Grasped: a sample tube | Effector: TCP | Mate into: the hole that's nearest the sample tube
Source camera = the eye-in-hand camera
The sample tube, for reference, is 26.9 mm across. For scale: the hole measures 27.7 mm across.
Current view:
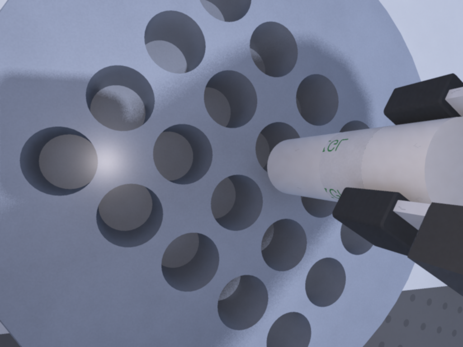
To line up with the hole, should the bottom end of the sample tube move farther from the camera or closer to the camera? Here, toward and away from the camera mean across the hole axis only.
closer
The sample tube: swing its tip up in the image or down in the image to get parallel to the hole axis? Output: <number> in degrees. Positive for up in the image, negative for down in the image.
0
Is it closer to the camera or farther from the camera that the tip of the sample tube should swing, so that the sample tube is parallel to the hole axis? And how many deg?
0°
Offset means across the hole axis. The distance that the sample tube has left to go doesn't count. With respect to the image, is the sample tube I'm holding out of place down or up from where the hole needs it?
down
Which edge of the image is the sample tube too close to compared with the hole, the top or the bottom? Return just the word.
bottom
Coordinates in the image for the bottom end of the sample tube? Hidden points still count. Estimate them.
(290, 166)
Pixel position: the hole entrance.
(279, 149)
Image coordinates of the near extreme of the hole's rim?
(255, 149)
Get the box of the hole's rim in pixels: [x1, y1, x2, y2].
[255, 122, 302, 175]
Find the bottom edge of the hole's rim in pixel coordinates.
(280, 175)
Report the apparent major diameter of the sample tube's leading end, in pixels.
49
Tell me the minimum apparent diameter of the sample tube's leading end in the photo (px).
42
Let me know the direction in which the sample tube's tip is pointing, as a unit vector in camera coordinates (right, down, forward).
[-0.36, -0.03, 0.93]
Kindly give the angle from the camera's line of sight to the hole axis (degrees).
31
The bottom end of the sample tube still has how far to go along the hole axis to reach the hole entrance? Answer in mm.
7.1 mm
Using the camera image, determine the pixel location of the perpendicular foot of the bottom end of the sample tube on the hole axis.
(287, 148)
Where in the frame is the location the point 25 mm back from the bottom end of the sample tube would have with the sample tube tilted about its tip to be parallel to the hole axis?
(322, 167)
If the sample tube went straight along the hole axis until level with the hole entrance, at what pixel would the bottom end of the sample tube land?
(282, 166)
